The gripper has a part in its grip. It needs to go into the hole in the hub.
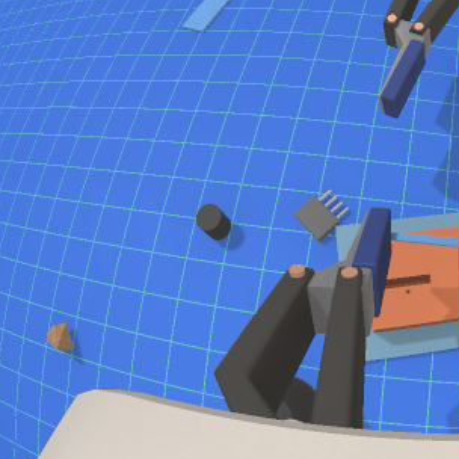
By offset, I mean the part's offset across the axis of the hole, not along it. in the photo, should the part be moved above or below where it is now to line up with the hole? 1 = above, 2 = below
2
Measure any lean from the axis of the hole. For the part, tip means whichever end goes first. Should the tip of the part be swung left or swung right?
It should be swung right.
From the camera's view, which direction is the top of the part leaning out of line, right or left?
Right
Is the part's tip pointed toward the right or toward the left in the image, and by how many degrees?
Toward the left, 7°
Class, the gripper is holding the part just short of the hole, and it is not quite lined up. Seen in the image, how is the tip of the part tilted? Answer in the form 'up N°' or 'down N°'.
up 17°
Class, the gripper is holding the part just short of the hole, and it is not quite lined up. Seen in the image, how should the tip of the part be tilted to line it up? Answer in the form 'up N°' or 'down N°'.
down 17°
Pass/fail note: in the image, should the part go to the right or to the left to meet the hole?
To the right
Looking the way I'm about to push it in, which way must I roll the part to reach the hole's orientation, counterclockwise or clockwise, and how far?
Counterclockwise, 12°.
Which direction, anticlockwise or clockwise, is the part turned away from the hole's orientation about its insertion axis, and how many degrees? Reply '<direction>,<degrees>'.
clockwise,12
